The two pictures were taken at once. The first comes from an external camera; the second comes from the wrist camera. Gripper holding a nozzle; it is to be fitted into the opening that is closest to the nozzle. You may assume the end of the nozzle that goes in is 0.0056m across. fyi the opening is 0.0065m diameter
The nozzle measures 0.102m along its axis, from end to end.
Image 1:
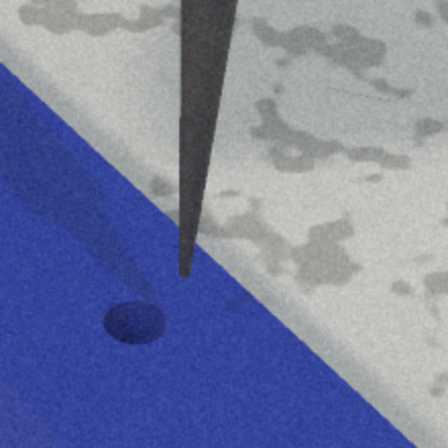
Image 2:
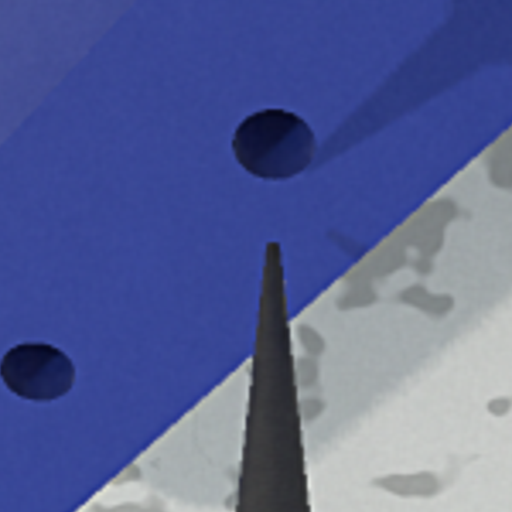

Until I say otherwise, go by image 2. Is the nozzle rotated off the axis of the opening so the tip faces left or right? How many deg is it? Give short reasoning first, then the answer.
Tip at (273, 247)
20 mm back along its center line: (273, 416)
If it were straight, that would be at (264, 415)
The difference has a component of 8.4 px right
At about 14.51 px/mm, that's 8.4 / 14.51 = 0.6 mm
Its rear end leans asin(0.6 / 20) = 2° that way, so its tip points left
So: Left, 2°
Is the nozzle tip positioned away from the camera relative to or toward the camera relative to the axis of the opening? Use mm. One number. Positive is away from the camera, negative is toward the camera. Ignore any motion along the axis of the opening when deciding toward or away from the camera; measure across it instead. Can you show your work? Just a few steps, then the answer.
Image 2: tip at (273, 247), opening at (274, 145)
Image 1: tip at (184, 274), opening at (135, 322)
Let g be the gap along the axis, d the offset away from image 2's camera, and s the offset to the right in image 2
s ≈ 0.3 mm
In image 2 it looks 7.8 mm out along the axis: 0.53 g + 0.85 d = 7.8
In image 1 it looks 5.0 mm out along the axis: 0.74 g - 0.15 d + 0.65 s = 5.0
Solving: g = 7.4 mm, d = 4.6 mm
So: +4.6
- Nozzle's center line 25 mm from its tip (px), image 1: (203, 66)
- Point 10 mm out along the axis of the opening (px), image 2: (270, 217)
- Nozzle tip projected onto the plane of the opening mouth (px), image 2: (275, 193)
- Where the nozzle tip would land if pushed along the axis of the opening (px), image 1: (180, 330)
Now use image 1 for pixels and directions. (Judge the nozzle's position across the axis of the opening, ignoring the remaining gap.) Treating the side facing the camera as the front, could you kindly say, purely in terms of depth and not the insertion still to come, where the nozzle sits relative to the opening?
In front of it
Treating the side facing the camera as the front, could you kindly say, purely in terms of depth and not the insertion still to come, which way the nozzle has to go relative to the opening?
Toward the back
